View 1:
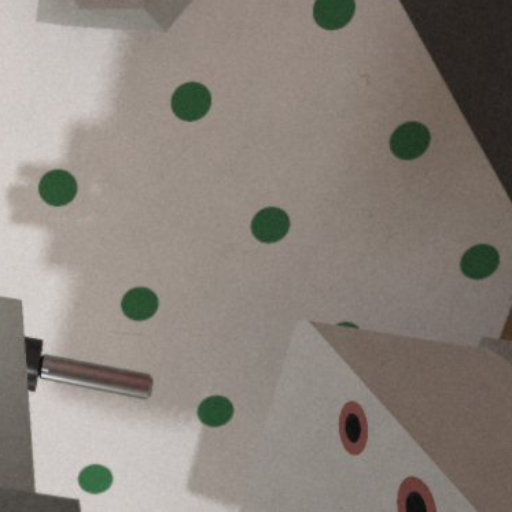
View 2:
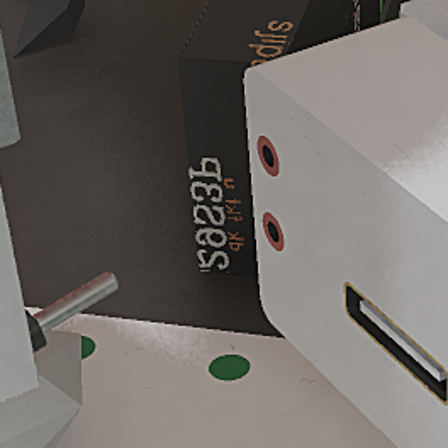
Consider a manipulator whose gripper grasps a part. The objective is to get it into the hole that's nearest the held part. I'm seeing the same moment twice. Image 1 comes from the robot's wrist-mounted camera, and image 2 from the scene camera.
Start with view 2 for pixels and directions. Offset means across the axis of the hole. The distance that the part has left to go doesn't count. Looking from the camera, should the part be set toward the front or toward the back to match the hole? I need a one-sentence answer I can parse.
It should be set toward the front.
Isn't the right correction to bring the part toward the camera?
Yes
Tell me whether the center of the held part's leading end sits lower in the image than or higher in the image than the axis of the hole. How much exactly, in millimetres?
higher, 2 mm
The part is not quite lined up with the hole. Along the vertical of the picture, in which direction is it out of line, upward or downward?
Upward
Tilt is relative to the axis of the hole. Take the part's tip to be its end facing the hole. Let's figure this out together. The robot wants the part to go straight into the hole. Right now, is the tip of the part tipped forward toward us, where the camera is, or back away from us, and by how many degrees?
Forward toward us, 3 degrees.
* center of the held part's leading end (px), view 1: (151, 387)
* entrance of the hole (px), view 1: (353, 427)
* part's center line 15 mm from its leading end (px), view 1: (57, 369)
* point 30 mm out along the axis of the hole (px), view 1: (171, 399)
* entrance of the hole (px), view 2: (273, 231)
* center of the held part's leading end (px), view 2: (114, 278)
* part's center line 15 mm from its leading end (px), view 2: (48, 318)
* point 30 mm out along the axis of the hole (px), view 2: (139, 282)
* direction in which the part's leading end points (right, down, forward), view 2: [0.78, -0.53, 0.34]
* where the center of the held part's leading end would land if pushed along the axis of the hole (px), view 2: (267, 221)
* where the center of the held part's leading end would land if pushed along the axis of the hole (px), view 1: (361, 420)
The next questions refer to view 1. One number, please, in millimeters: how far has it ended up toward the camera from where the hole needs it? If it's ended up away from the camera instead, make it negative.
+2 mm
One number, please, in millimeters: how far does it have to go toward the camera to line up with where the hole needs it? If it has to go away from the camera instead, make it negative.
-2 mm
